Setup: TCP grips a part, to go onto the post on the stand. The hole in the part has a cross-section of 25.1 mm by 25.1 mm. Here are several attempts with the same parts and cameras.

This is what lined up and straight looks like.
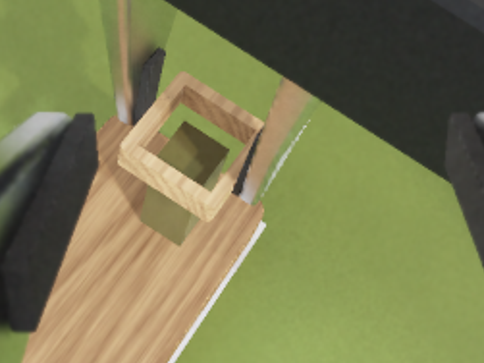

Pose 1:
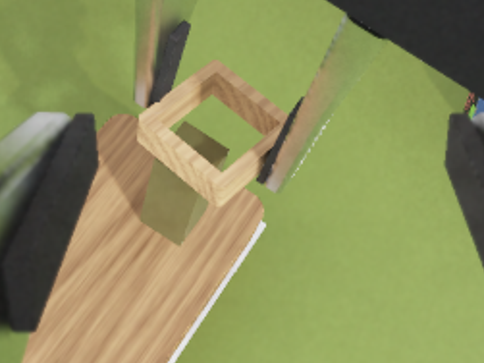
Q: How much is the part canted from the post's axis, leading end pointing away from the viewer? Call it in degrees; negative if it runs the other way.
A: -6.4

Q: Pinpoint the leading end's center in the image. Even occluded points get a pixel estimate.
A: (214, 142)

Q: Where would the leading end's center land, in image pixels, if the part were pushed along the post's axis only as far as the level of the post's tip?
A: (209, 156)

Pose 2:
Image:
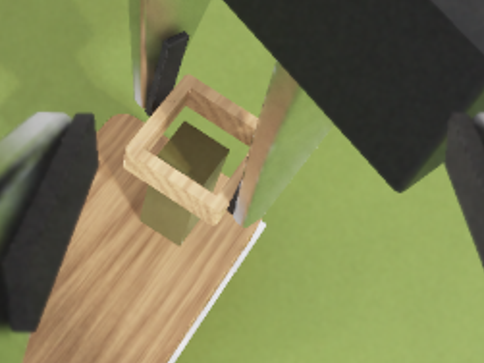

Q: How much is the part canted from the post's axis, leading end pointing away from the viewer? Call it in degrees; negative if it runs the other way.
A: +0.1

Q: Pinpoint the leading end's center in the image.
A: (197, 157)

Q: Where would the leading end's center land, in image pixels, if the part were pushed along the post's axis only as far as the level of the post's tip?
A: (197, 158)

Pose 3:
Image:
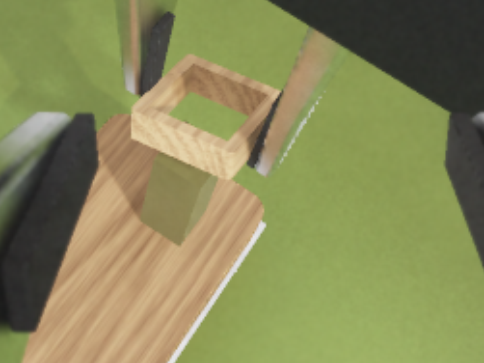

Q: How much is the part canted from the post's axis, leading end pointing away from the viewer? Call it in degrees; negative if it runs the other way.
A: -19.2

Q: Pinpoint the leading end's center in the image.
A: (206, 128)

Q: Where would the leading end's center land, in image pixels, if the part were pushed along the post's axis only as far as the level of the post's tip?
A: (201, 144)

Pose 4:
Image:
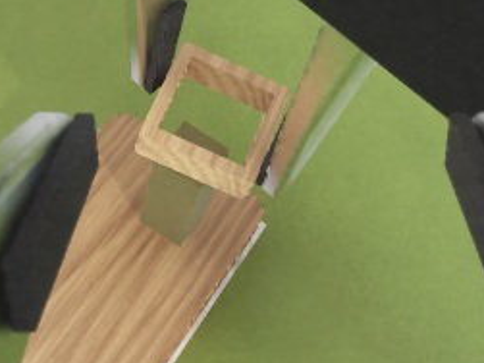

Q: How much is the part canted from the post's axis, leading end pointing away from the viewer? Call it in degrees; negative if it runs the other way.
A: -1.0

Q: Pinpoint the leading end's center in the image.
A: (209, 129)

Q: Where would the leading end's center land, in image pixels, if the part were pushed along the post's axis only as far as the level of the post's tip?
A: (197, 162)

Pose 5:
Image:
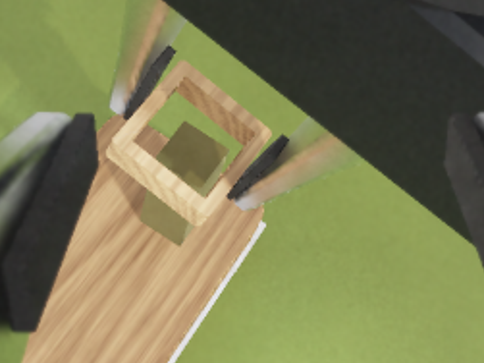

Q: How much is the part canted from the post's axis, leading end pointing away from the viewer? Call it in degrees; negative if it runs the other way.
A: +5.0

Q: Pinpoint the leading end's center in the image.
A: (184, 149)

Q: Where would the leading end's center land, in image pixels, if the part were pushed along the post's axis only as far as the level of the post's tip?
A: (177, 173)

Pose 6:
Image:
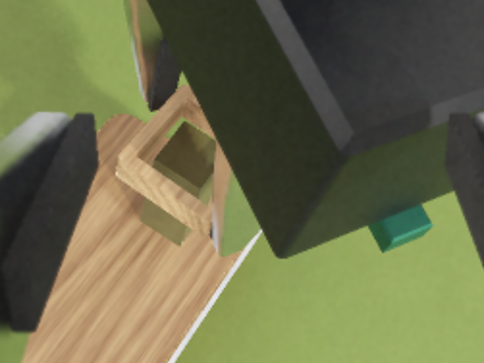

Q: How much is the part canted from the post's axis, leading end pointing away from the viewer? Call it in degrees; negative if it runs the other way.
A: -1.6

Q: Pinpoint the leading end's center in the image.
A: (192, 168)

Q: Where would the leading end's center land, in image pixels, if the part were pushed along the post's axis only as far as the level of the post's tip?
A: (191, 170)

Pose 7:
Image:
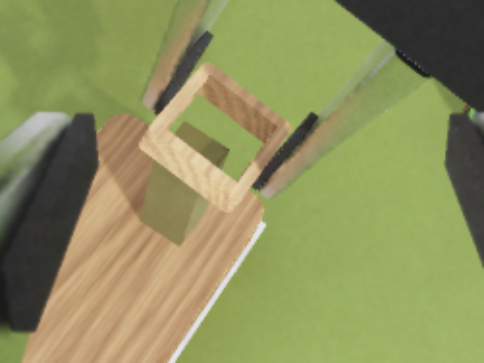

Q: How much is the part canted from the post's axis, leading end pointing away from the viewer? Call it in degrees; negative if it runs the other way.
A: -5.3

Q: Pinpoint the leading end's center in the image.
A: (210, 144)

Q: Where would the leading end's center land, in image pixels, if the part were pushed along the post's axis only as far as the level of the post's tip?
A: (208, 151)
